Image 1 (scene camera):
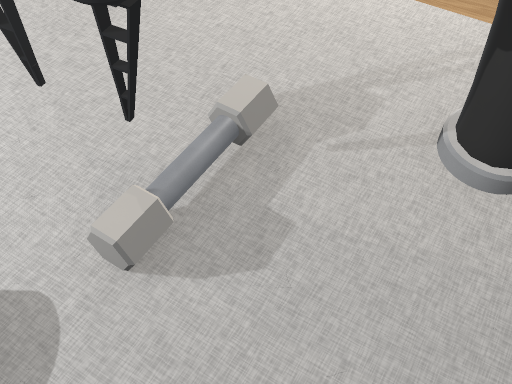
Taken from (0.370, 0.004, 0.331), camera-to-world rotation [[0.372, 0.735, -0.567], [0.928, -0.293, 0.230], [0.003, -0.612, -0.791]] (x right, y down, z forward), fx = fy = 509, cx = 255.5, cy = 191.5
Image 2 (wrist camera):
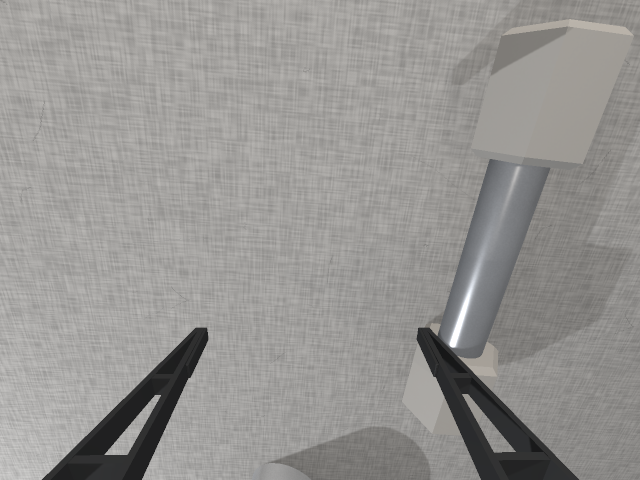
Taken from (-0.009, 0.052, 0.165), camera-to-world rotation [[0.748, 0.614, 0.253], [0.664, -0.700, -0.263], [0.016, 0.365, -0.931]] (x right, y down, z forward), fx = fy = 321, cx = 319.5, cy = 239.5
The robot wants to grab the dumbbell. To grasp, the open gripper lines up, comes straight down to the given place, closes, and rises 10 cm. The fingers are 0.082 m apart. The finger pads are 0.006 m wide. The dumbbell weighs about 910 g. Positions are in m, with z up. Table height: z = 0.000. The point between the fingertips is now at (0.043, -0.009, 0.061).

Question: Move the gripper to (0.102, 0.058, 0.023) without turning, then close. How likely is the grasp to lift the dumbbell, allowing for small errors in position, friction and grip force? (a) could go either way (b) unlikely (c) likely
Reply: a
